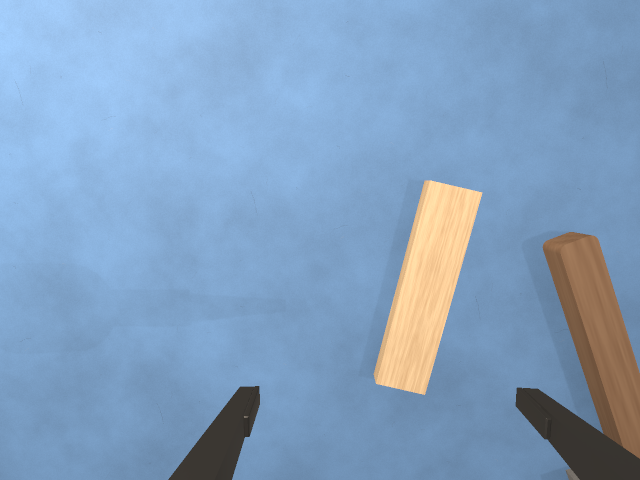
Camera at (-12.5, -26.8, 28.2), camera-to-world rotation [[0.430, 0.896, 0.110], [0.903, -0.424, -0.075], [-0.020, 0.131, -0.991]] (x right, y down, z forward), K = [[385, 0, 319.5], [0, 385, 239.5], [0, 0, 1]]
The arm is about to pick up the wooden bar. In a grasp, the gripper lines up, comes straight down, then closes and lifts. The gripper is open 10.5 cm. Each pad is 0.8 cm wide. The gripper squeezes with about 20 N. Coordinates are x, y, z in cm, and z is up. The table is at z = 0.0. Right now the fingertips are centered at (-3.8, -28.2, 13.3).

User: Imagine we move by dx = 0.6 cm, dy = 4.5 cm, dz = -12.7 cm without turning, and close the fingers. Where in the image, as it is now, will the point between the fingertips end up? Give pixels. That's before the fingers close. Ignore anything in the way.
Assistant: (420, 285)

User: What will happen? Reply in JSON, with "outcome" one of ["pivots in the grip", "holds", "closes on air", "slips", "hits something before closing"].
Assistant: {"outcome": "holds"}

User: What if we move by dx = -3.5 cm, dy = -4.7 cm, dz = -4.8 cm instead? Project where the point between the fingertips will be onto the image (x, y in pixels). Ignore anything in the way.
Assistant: (265, 325)

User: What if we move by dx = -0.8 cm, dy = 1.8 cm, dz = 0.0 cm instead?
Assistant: (419, 361)

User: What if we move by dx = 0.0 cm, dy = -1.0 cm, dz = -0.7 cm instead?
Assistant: (363, 396)
